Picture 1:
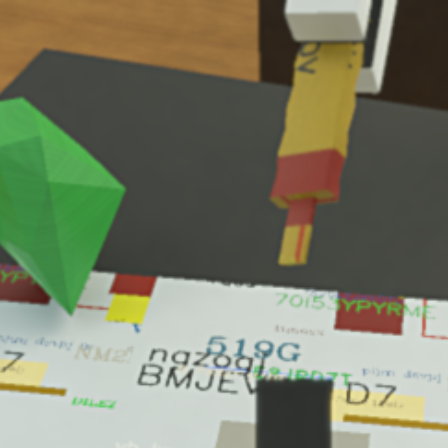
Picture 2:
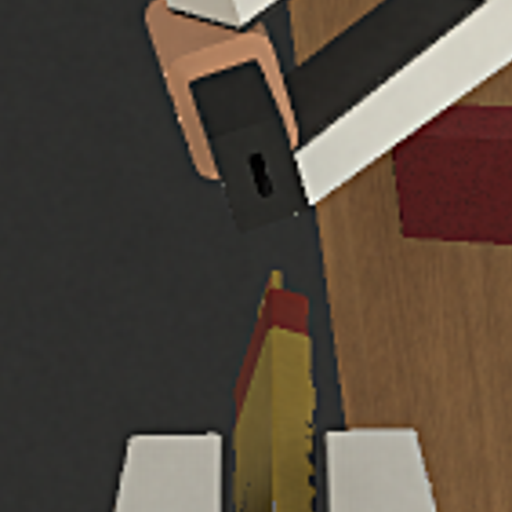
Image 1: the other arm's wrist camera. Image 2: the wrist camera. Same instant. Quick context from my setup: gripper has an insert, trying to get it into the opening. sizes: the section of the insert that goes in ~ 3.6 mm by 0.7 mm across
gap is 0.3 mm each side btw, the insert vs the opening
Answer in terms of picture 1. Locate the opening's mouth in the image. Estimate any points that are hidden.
(293, 382)
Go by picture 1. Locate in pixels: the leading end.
(292, 263)
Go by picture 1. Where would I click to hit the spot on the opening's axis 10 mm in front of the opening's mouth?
(293, 300)
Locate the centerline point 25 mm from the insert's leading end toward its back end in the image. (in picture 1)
(324, 85)
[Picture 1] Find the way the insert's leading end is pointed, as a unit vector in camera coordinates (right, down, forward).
[-0.17, 0.96, -0.23]
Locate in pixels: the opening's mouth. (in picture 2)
(260, 175)
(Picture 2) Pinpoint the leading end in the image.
(269, 291)
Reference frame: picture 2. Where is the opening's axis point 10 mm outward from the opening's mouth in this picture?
(287, 241)
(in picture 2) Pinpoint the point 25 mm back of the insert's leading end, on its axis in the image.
(273, 468)
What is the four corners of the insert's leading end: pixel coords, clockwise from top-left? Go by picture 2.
(272, 268), (280, 271), (266, 313), (258, 311)
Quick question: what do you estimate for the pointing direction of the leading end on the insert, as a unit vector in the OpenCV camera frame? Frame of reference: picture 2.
[-0.03, -0.49, 0.87]
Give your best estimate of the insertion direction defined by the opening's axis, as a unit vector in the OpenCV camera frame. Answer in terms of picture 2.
[-0.22, -0.58, 0.79]
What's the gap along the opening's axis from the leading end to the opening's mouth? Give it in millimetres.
15.1 mm
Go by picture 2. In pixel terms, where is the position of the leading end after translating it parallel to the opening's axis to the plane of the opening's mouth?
(230, 187)
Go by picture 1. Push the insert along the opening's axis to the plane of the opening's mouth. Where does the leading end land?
(292, 385)
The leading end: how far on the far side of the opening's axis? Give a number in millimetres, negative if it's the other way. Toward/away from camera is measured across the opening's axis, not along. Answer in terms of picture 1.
2.5
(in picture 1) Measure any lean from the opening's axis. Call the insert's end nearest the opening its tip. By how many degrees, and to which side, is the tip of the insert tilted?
10° to the left
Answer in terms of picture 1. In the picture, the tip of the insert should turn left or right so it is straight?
right
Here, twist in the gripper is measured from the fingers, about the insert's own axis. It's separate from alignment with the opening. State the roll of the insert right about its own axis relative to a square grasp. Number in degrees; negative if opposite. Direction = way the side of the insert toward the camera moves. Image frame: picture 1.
-18
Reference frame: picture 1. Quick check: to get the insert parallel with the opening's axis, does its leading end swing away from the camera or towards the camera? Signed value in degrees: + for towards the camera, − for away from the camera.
-9
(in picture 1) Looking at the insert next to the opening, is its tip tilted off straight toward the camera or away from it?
Its tip is tilted off toward the camera.
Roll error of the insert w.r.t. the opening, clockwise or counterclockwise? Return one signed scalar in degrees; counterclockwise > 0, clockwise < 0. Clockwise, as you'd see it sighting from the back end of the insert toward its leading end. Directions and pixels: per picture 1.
-33
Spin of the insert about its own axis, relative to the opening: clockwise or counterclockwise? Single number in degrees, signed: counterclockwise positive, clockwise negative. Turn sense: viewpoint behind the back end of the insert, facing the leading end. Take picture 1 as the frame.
-33
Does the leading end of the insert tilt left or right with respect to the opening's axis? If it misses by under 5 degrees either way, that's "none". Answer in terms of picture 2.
Right
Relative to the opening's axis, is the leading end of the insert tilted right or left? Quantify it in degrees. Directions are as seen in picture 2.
Right, 8 degrees
